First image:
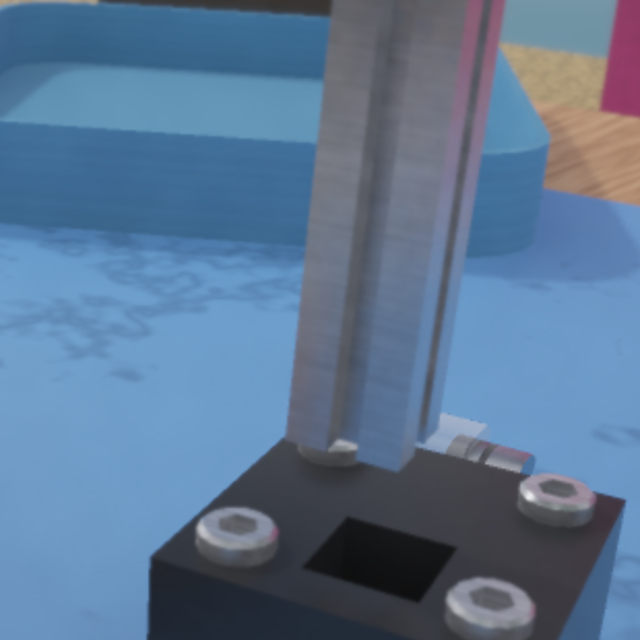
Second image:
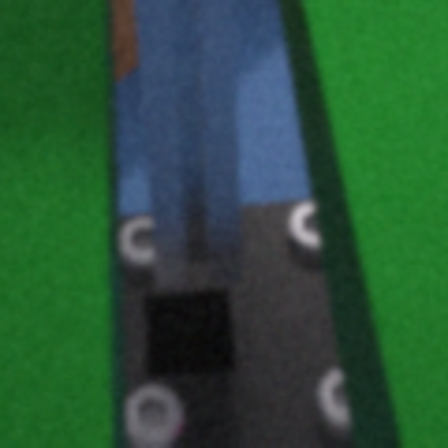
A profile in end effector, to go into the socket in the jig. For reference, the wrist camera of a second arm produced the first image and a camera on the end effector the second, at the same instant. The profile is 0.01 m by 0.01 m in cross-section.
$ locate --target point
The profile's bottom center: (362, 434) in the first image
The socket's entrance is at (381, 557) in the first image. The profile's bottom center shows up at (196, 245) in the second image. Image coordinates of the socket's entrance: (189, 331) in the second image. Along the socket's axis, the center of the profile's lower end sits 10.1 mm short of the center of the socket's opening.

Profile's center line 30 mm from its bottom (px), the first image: (410, 76)
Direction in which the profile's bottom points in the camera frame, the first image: [-0.08, 0.92, 0.39]
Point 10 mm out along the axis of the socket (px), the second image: (183, 272)
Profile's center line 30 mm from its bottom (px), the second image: (185, 55)
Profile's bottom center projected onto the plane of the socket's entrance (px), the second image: (201, 304)
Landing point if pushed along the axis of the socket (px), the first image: (352, 538)
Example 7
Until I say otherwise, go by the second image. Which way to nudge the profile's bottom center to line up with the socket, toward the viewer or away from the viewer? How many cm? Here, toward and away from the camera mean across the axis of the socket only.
Toward, 0.33 cm
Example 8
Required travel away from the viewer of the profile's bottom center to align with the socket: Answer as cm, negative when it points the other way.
-0.33
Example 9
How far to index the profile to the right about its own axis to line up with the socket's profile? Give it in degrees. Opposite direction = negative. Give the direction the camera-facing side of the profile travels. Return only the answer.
0
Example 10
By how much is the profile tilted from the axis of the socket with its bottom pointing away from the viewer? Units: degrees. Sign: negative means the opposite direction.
1
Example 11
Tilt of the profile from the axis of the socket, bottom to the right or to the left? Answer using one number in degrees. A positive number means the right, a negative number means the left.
-1
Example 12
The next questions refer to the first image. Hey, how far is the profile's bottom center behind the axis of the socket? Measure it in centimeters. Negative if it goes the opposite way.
0.27
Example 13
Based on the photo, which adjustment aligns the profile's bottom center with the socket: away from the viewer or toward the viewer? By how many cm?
Toward, 0.27 cm
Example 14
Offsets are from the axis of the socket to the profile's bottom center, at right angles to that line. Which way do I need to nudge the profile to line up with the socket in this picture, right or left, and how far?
Right, 2.6 mm
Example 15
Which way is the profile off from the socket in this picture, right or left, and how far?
Left, 2.6 mm
